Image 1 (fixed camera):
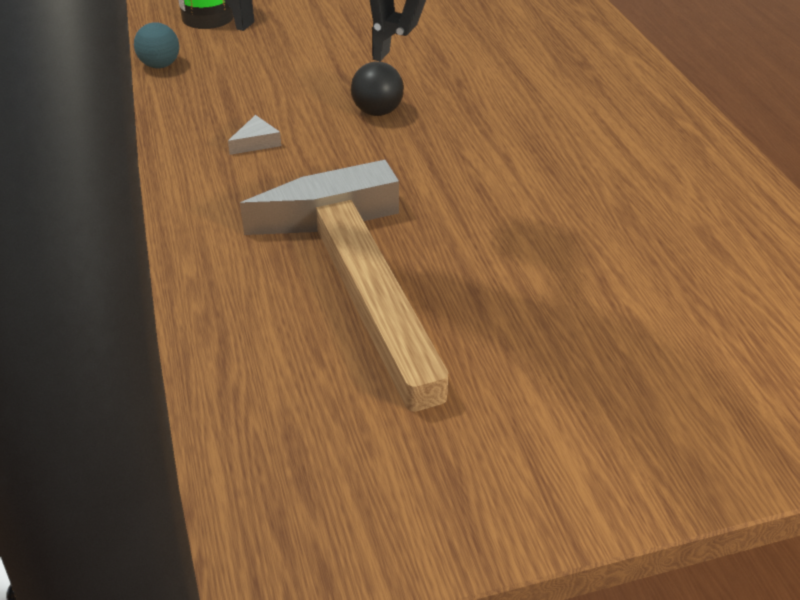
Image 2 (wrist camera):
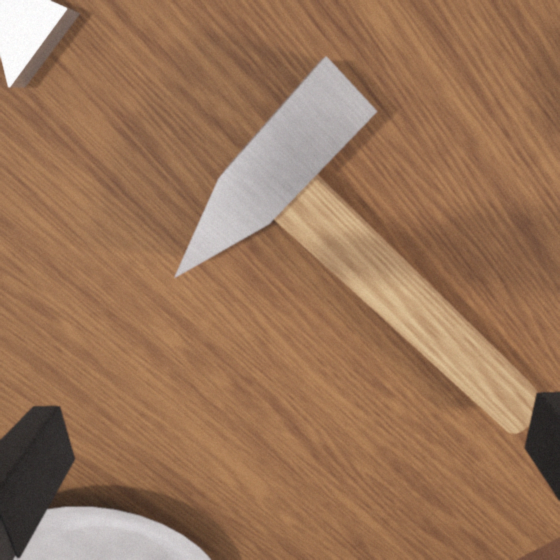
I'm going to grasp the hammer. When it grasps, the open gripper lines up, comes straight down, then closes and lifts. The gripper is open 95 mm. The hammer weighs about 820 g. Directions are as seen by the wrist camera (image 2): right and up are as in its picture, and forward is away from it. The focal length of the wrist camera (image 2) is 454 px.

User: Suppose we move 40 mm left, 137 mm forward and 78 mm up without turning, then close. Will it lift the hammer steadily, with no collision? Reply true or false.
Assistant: false

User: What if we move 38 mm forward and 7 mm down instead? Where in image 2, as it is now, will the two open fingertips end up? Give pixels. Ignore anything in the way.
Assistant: (129, 411) and (456, 402)
